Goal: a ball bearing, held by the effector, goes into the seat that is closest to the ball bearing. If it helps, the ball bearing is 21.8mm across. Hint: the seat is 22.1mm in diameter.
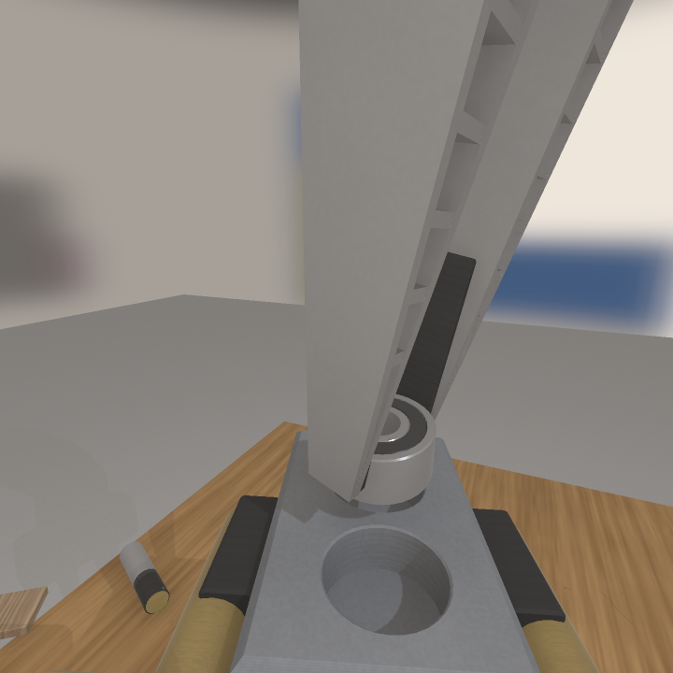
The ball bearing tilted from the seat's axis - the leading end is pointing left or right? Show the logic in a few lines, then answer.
Leading end at (379, 462)
10 mm back along its center line: (379, 424)
If it were straight, that would be at (382, 419)
The difference has a component of 2.1 px left
At about 5.04 px/mm, that's 2.1 / 5.04 = 0.4 mm
Its tail end leans asin(0.4 / 10) = 2° that way, so its leading end points right
Final answer: right
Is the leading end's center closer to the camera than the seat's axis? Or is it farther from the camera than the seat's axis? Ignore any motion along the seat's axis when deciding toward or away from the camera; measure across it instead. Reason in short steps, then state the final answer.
Leading end at (379, 462), seat at (377, 479)
Gap along the axis ≈ 10.4 mm
Pushed straight in, it lands at (376, 505)
Its miss has a component of 25.5 px closer to the camera
Scale that way ≈ 2.76 px/mm
Offset = 25.5 / 2.76 = 9.2 mm
Final answer: closer
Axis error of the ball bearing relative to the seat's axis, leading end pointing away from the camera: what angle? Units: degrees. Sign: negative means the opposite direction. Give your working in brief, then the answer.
If it were straight, the ball bearing would be seen about 58° from end-on
It's seen about 47° from end-on
Its tail end leans 58 - 47 = 11° closer to the camera, so its leading end points farther from the camera
Final answer: 11
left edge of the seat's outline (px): (331, 474)
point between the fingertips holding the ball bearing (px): (376, 450)
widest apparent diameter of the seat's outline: 94 px
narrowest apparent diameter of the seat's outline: 56 px
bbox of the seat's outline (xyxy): [330, 454, 424, 511]
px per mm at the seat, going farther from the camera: 2.5
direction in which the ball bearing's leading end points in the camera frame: [0.03, 0.90, 0.43]
